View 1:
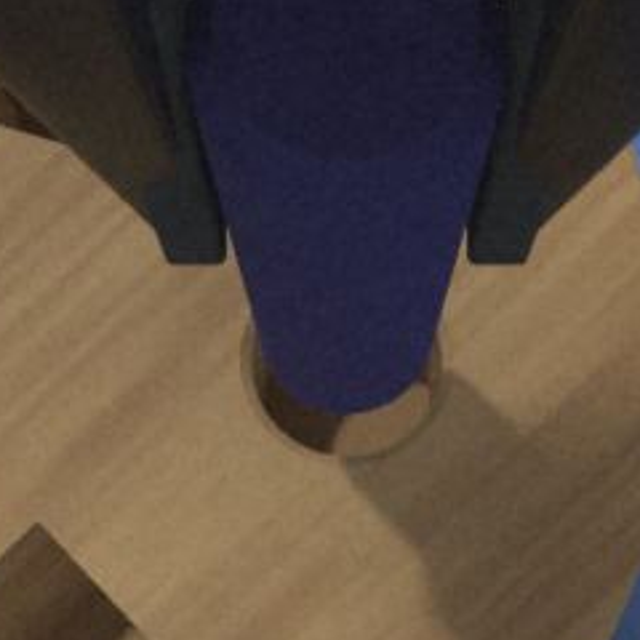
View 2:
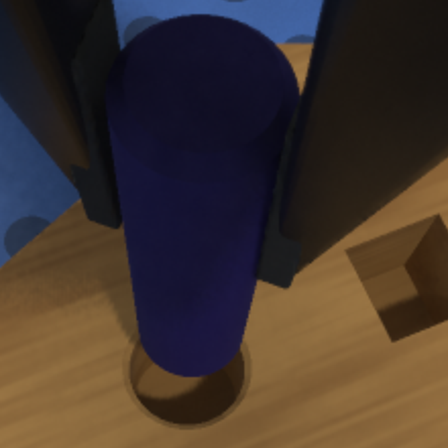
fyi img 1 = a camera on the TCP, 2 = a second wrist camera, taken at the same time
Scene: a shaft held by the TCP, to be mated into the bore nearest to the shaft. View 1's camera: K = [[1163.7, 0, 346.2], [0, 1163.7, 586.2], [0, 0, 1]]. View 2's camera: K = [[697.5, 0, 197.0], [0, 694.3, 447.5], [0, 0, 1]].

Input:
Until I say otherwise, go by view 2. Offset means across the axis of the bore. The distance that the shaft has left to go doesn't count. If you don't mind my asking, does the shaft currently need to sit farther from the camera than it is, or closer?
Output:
closer

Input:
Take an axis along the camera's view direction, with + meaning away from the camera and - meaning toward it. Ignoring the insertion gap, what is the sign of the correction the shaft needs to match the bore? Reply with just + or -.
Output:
-

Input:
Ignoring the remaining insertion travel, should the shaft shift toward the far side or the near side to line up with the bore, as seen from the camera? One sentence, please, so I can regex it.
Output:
It should shift toward the near side.
